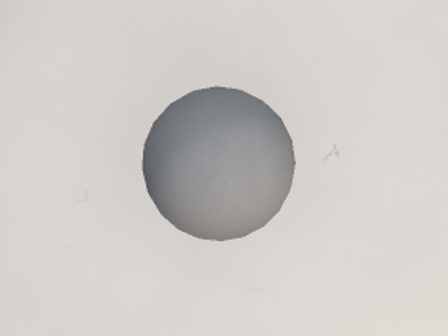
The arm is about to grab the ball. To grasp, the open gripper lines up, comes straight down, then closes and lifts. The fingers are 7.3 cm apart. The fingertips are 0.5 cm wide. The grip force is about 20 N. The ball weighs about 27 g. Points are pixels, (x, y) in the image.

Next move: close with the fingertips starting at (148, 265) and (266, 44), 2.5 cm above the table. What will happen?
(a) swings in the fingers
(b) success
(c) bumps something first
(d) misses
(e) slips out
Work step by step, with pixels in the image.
Way in: clear.
The fingers overlap it by 1.9 cm from their tips.
Width at the pads: 4.3 cm
Once gripped, the pads press on it about 10° from head-on.
Weight: about 27 g
Center of mass: (218, 164), 0.5 cm horizontally from the middle of where it's gripped
The pads can hold that.
Answer: b
